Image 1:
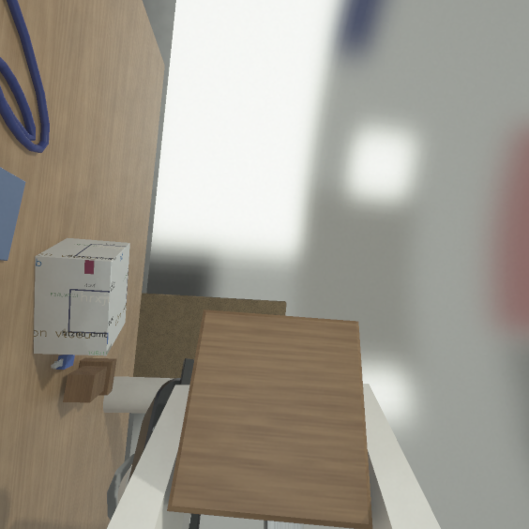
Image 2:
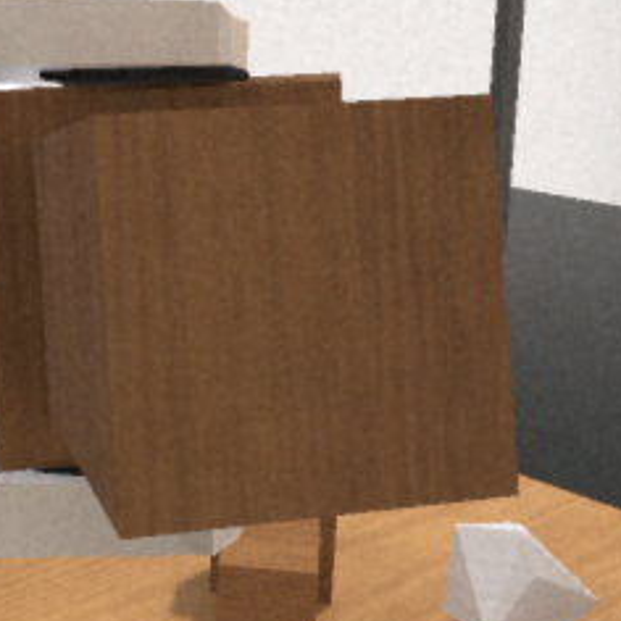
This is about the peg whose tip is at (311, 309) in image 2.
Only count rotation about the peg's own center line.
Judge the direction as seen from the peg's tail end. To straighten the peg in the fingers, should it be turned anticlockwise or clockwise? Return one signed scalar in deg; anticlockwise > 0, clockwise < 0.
4
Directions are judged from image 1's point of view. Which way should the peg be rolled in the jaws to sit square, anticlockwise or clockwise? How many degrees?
anticlockwise, 4°
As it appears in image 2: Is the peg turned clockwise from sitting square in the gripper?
no
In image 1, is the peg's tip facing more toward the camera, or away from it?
away
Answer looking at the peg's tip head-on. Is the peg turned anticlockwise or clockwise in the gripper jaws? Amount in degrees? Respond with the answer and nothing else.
anticlockwise, 4°
